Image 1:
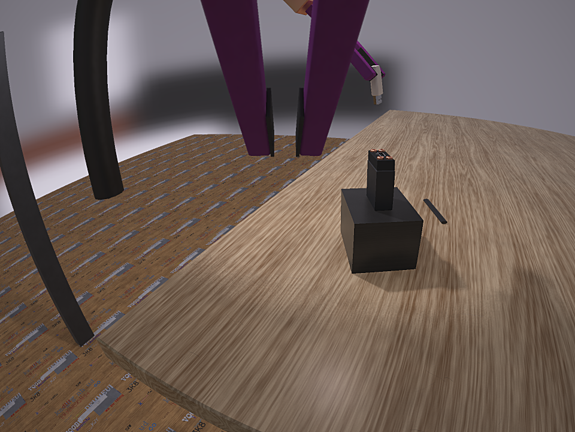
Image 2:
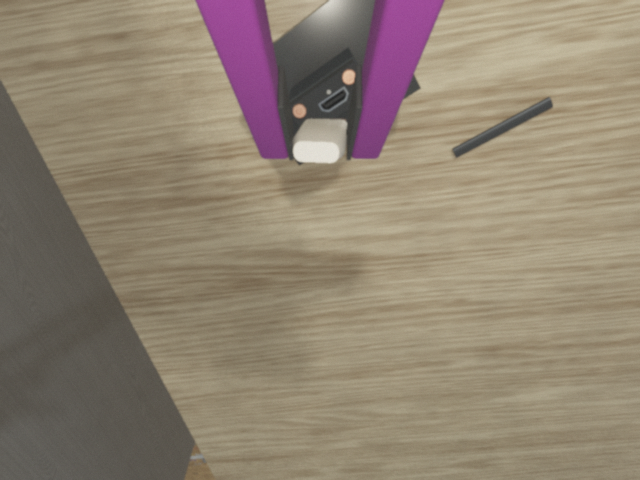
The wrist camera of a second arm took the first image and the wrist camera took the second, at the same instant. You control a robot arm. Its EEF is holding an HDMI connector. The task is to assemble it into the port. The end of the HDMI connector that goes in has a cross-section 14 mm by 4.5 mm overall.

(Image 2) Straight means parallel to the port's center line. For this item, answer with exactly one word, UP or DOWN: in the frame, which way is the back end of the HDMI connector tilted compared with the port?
UP

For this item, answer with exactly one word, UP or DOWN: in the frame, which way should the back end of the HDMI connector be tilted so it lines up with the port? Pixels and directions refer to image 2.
DOWN

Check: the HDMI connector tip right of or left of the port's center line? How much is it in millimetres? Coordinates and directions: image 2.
3.7 mm left

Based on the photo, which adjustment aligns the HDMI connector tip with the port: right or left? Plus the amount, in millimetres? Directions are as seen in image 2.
3.7 mm right

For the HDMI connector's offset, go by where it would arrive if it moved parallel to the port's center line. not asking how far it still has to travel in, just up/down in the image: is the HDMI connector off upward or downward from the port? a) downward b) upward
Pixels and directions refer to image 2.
b

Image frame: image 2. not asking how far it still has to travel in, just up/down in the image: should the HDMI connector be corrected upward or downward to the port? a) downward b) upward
a

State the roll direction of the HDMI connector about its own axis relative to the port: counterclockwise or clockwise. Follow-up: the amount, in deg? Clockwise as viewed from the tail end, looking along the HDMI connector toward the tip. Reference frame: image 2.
33 degrees clockwise

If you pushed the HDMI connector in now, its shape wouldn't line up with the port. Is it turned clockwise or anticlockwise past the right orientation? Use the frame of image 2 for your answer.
It's turned clockwise past it.

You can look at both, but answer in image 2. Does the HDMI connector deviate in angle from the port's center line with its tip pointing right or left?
Right

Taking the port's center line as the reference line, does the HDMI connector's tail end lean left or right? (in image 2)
Left
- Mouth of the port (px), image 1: (381, 154)
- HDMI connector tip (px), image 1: (378, 103)
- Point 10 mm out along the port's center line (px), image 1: (381, 145)
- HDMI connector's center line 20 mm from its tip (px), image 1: (376, 83)
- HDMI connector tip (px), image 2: (328, 124)
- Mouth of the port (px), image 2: (334, 100)
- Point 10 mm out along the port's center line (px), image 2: (334, 105)
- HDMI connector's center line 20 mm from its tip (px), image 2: (322, 137)
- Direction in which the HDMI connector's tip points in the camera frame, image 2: [0.11, -0.48, 0.87]
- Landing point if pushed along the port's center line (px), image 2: (327, 94)
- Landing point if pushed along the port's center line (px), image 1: (377, 154)

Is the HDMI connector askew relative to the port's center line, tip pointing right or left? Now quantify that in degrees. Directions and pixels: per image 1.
5 degrees right

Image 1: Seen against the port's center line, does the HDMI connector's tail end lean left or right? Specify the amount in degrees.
5 degrees left
